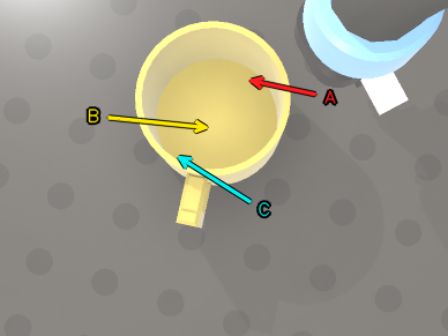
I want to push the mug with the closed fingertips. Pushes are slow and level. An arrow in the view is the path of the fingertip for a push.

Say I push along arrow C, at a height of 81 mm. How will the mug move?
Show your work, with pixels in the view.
The push goes from [249, 201] to [180, 157].
In the view, it goes mostly left.
The center of mass is at [213, 121]. Projected to the push's height, it's at [211, 111].
The push's line passes below the center of mass.
Pushing left, below the center of mass, turns it clockwise.
Answer: It slides, and turns clockwise by about 30° (seen from above).
